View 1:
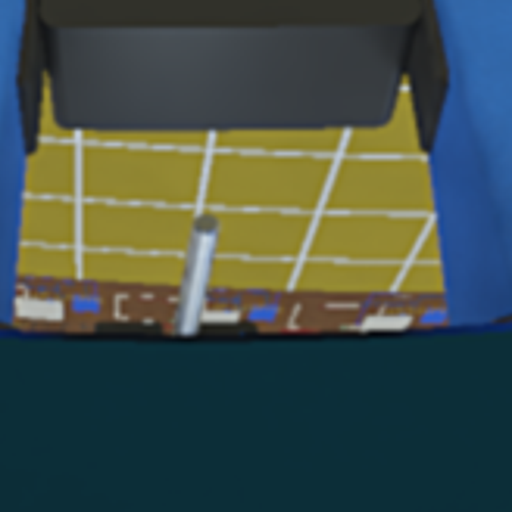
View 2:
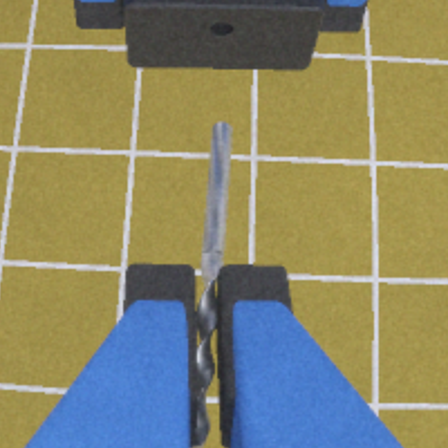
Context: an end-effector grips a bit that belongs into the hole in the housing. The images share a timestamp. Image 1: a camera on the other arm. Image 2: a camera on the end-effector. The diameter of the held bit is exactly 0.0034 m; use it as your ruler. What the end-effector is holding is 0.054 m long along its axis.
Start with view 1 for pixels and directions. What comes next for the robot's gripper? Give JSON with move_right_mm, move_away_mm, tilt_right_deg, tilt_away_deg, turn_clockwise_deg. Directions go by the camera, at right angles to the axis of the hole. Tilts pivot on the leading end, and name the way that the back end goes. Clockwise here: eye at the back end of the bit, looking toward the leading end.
{"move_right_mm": 0.2, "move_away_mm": 6.1, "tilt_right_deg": 4, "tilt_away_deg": 10, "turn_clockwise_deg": 0}

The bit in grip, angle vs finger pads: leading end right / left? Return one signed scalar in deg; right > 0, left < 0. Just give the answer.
5
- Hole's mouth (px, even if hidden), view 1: (219,75)
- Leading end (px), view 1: (206,222)
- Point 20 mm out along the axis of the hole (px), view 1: (213,167)
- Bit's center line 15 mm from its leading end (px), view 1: (193,291)
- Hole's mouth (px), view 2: (221,30)
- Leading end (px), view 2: (222,127)
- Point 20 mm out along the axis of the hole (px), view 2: (224,126)
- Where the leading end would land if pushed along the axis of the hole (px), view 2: (219,11)
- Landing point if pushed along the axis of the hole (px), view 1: (214,122)
